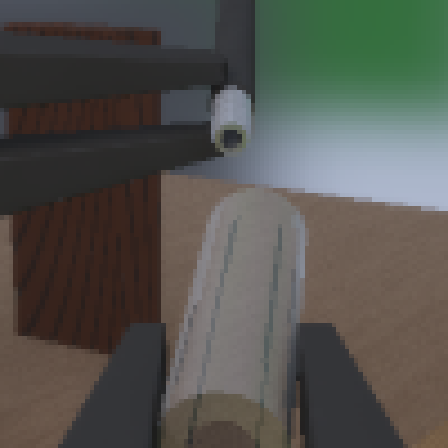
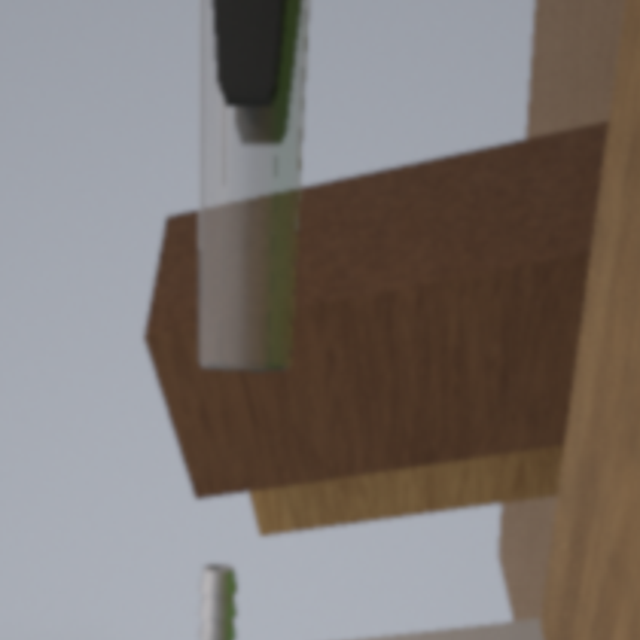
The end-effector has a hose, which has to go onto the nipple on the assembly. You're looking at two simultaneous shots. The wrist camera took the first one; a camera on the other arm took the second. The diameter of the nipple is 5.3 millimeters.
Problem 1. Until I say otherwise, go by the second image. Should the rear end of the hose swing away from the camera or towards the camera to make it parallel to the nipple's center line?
Away
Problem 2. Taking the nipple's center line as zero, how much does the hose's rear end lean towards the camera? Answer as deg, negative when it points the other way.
4
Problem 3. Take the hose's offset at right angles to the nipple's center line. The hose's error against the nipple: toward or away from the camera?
Away
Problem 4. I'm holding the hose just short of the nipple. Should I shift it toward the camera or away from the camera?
I should shift it toward the camera.
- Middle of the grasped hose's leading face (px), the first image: (256, 234)
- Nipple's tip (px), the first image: (231, 139)
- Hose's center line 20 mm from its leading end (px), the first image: (242, 322)
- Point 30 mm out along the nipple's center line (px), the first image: (227, 238)
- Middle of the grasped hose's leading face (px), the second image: (245, 366)
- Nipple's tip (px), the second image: (218, 567)
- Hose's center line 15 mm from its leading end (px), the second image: (249, 219)
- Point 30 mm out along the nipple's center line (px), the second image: (223, 305)
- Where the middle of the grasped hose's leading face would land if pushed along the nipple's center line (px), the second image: (239, 563)
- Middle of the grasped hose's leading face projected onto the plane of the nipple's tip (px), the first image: (255, 157)
